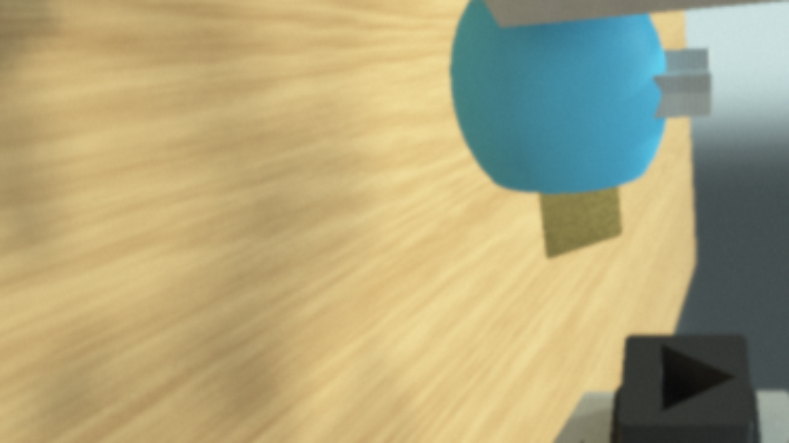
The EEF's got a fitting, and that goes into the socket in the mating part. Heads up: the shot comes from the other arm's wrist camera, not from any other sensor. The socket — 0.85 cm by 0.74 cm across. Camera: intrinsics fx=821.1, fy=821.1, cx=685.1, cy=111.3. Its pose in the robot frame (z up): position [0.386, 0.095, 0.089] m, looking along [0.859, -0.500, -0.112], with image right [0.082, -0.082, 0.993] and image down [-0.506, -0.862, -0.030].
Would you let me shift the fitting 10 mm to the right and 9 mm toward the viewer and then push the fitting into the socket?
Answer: No. Tilt the fitting's back end 9° toward the viewer, pivoting on its tip. Then make that move, and slide it straight in.
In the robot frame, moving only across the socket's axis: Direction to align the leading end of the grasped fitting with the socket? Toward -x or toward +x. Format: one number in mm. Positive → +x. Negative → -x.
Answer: -7
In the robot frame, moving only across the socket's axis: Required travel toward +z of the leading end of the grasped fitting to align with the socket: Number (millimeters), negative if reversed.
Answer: 12
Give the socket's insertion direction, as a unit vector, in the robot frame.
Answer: [0.00, -1.00, -0.08]
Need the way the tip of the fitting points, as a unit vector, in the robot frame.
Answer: [-0.15, -0.99, -0.03]
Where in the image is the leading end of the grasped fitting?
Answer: [575, 237]
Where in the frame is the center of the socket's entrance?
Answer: [685, 377]
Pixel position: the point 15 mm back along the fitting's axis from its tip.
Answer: [561, 96]
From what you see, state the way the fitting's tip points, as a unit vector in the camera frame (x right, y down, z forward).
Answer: [0.04, 0.93, 0.37]
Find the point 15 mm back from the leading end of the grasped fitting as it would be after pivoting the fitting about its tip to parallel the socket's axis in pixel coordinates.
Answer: [564, 107]
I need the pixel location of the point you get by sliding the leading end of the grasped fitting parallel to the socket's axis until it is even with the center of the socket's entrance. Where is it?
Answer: [582, 315]
